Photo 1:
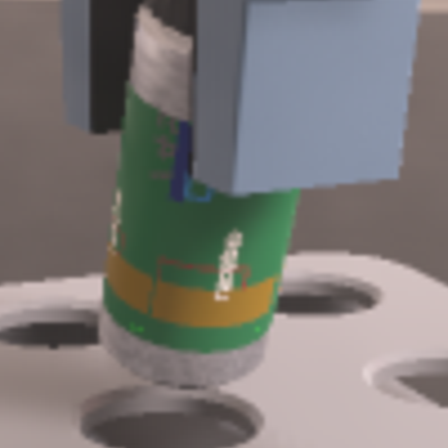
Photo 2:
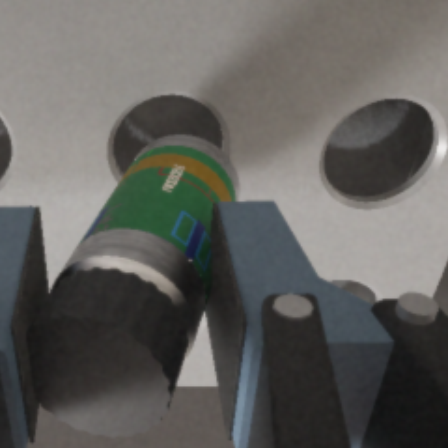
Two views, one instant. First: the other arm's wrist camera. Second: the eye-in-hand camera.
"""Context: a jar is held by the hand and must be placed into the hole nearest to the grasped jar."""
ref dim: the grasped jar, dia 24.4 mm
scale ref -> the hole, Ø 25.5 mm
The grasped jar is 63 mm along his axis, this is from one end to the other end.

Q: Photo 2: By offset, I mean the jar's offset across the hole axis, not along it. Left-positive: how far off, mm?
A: -2.4 mm
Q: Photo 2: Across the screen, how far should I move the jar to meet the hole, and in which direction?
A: 2.4 mm to the left
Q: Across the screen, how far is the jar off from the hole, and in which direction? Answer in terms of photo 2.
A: 2.4 mm to the right
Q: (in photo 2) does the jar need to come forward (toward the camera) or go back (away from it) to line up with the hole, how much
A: forward, 4.0 mm
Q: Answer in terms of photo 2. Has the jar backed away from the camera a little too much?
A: Yes
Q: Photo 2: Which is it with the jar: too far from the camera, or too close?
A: Too far from the camera, 4.0 mm.
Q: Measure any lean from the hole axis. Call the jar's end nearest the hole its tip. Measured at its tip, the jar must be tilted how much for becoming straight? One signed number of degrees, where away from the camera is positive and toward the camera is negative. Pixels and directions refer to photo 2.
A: -4°
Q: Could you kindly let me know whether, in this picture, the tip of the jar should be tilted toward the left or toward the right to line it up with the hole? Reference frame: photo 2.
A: The tip should be tilted toward the left.
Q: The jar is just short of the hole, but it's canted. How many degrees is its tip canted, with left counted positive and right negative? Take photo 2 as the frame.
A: -17°
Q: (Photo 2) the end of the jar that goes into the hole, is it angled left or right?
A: right
